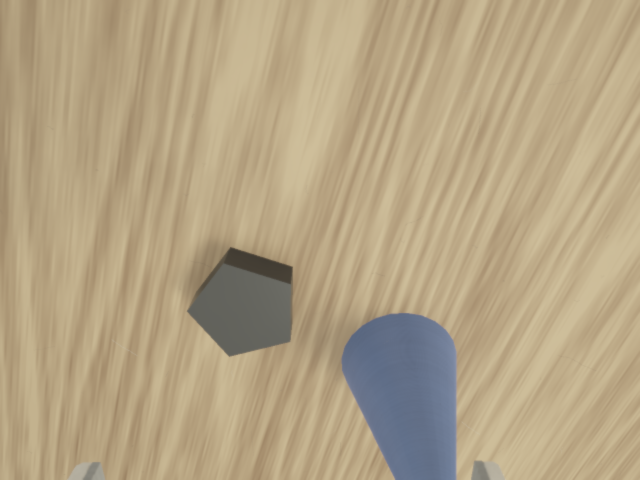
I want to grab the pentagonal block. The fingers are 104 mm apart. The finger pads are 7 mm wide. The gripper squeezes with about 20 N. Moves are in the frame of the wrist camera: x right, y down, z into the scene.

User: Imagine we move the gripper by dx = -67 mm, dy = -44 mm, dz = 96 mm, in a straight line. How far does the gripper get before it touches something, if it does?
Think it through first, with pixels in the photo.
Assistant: Path of the gripper's tip: [287, 469] to [162, 283]
Height above the table: 116 mm to 11 mm
After 118 mm, a finger hits the pentagonal block at [277, 284].
Answer: About 118 mm

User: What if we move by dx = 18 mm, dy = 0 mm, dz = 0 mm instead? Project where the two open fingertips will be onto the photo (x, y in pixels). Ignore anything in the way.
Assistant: [168, 470] and [536, 468]

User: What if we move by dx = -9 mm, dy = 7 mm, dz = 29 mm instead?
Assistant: [114, 449] and [417, 448]

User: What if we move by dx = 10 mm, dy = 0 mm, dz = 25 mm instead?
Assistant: [168, 434] and [479, 433]
